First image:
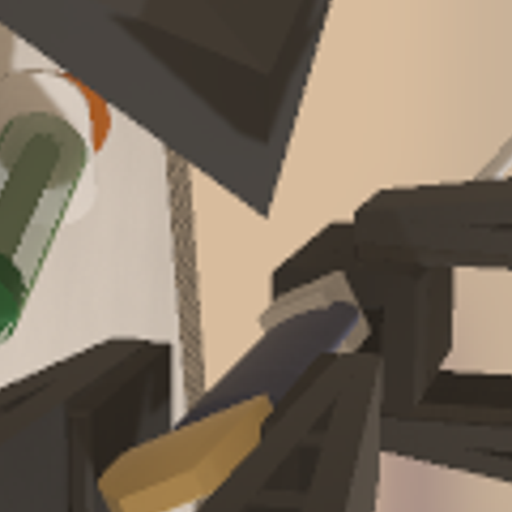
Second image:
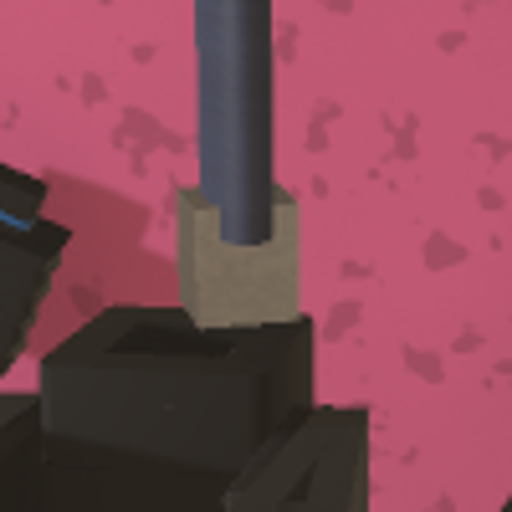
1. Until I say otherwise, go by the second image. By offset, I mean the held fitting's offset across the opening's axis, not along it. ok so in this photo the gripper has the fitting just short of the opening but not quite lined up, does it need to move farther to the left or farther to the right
farther to the left

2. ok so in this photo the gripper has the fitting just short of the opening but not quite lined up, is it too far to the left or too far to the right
too far to the right
